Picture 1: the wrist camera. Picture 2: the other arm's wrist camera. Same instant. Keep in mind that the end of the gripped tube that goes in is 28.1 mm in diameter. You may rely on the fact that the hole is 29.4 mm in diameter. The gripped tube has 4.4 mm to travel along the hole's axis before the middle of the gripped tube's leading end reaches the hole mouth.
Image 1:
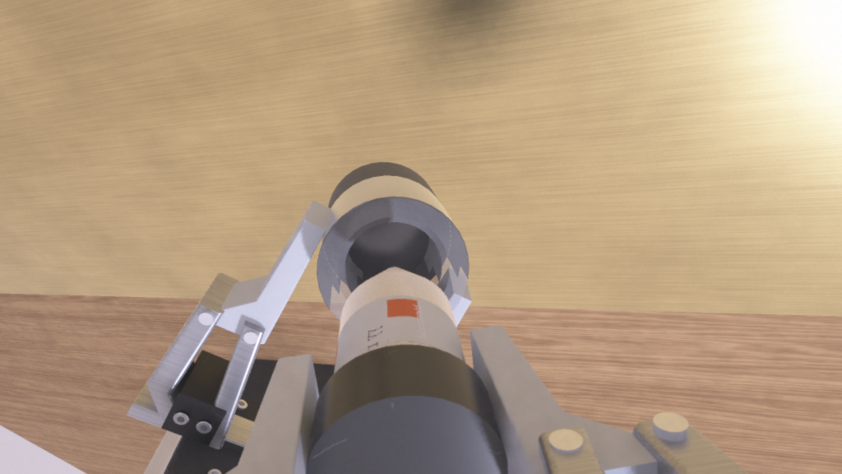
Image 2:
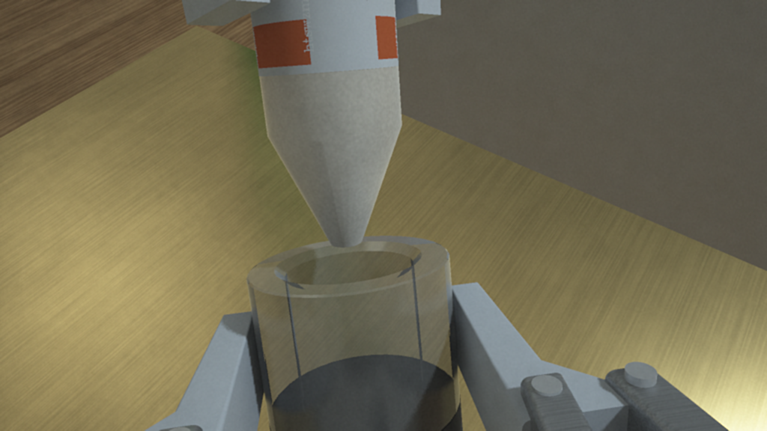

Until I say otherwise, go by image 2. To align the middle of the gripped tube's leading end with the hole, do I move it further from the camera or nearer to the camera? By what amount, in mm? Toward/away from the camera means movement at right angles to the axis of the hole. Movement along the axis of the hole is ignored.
Further, 0.5 mm

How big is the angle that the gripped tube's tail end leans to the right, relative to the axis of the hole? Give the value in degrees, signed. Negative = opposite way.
1

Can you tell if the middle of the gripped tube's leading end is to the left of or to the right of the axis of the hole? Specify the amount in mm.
0.0 mm

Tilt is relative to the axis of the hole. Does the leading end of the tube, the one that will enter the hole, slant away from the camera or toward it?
away

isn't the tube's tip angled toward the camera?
no
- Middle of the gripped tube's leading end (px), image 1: (394,278)
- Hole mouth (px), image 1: (394,271)
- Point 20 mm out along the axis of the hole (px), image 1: (399,297)
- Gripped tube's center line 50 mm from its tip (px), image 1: (401,384)
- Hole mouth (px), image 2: (348,260)
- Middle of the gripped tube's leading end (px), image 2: (346,241)
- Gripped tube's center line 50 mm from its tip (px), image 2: (322,2)
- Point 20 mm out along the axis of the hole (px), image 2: (338,172)
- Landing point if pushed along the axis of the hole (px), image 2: (348,260)
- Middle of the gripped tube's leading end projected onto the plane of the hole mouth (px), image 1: (393,272)

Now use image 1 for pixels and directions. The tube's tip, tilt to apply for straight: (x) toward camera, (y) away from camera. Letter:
y
